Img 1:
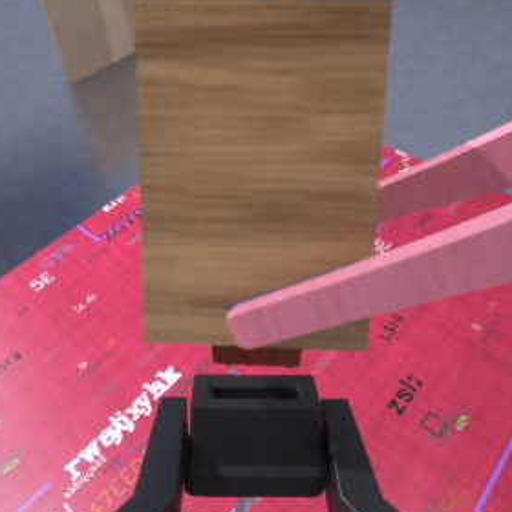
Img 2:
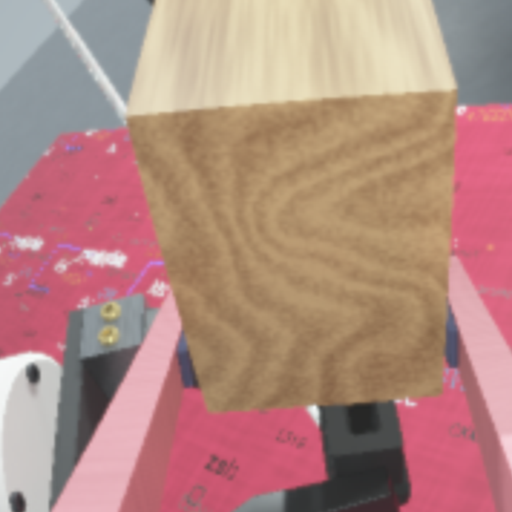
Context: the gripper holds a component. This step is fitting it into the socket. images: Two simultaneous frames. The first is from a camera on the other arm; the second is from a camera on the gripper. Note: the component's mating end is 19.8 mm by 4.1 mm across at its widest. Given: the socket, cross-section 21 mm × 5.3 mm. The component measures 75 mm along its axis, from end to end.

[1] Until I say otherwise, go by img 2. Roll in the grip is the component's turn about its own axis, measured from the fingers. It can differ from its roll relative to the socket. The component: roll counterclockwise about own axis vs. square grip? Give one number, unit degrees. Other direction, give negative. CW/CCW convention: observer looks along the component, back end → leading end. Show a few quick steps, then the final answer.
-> Across its leading end, its midline runs from [315, 361] to [335, 359]
Square in the fingers, that would run from [315, 361] to [335, 359]
So it's rolled about 0°
So: 0
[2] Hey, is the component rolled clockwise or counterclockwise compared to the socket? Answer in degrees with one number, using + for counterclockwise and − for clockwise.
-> -4
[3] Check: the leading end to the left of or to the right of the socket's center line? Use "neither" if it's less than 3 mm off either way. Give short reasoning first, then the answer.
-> Leading end at [325, 360], socket at [357, 390]
Gap along the axis ≈ 11.1 mm
Pushed straight in, it lands at [328, 393]
Its miss has a component of 28.7 px left
Scale that way ≈ 4.84 px/mm
Offset = 28.7 / 4.84 = 5.9 mm
So: Left
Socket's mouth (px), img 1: [254, 390]
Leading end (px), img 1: [256, 361]
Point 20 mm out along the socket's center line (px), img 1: [256, 313]
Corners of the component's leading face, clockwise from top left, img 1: [215, 355], [297, 358], [298, 367], [214, 363]
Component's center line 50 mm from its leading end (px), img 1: [261, 141]
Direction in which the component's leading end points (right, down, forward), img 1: [-0.01, 0.98, 0.22]
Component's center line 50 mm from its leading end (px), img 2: [303, 159]
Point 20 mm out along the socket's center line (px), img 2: [353, 327]
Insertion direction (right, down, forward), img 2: [0.04, 0.71, 0.70]
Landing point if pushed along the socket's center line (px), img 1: [255, 405]
